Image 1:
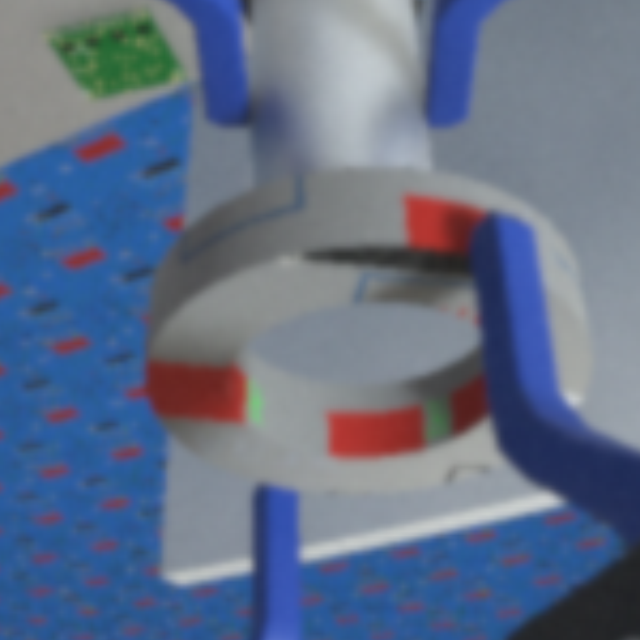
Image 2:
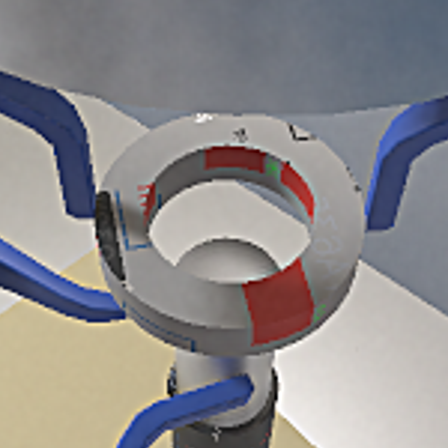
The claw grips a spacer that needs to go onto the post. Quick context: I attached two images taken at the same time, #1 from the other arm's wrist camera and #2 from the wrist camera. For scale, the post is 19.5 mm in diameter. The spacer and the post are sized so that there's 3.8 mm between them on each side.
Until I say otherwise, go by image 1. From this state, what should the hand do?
It's lined up and straight, so push it straight on.
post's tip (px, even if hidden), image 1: [342, 235]
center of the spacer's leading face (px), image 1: [365, 310]
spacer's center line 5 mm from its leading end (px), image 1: [367, 352]
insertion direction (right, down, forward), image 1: [-0.02, -0.77, 0.64]
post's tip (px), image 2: [227, 284]
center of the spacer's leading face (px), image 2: [228, 243]
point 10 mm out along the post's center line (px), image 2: [228, 251]
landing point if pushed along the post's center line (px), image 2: [227, 273]
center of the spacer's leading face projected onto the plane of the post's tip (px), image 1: [361, 240]
